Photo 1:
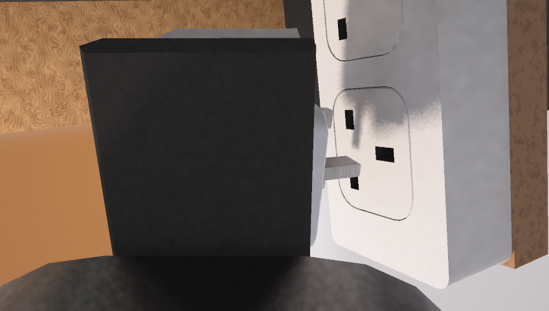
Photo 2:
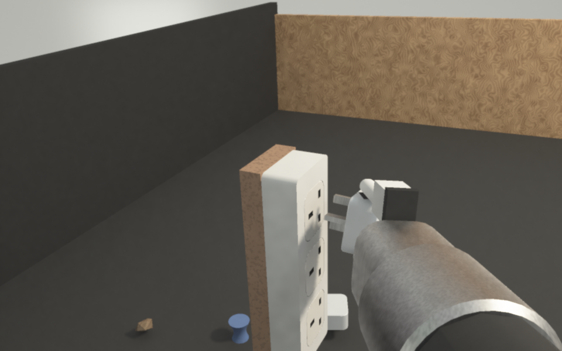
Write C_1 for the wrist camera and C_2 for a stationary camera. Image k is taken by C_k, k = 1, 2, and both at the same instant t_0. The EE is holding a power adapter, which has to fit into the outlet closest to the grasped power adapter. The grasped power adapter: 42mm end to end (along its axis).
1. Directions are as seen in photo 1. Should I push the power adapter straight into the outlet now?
No. Tilt the power adapter's tail end 6° toward the bottom of the picture and 3° toward the viewer, pivoting on its leading end. Twist it 14° anticlockwise, as seen from its tail end. Then guide it straight in.
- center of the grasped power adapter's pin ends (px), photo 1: [341, 157]
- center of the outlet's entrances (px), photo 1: [369, 152]
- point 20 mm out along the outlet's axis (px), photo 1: [320, 162]
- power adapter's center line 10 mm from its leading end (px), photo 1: [314, 160]
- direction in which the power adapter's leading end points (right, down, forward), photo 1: [0.91, -0.08, 0.41]
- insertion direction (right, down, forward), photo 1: [0.87, -0.17, 0.46]
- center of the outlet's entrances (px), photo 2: [314, 210]
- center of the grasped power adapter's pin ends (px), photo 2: [328, 213]
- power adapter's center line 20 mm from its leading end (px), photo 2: [353, 219]
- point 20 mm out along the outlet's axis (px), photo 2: [338, 215]
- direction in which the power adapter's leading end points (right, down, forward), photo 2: [-0.92, -0.21, 0.33]
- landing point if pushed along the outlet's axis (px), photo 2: [314, 211]
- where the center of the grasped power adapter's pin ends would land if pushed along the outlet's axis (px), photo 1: [369, 151]
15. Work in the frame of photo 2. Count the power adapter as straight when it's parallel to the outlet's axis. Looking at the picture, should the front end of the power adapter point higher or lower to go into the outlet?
lower
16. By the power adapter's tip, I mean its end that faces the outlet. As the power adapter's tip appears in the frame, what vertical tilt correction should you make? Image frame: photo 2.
Tip tilted down
